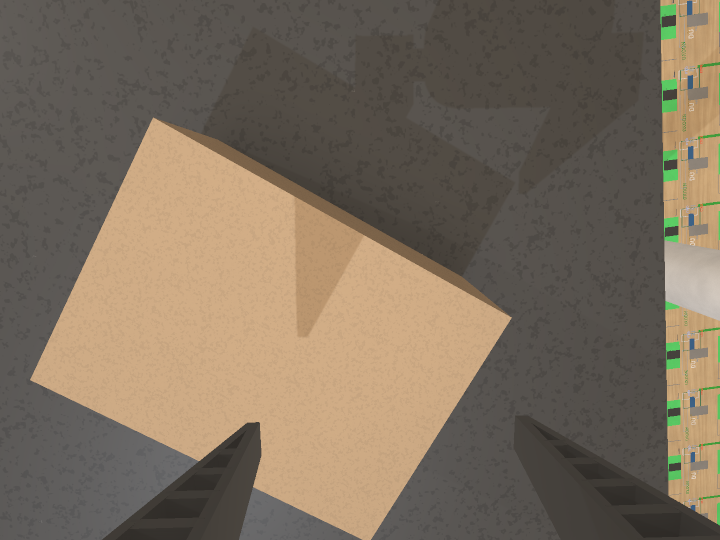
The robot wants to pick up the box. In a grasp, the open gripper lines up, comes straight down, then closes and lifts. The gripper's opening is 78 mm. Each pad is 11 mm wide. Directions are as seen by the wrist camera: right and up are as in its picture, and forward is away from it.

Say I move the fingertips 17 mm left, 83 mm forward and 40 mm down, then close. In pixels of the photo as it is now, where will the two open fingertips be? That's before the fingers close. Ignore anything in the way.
(261, 460) and (422, 455)

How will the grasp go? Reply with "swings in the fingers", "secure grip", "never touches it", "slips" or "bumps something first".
slips

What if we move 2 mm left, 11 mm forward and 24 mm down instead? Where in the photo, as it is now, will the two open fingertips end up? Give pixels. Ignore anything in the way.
(261, 497) and (497, 491)

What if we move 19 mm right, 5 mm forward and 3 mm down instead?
(324, 441) and (568, 435)
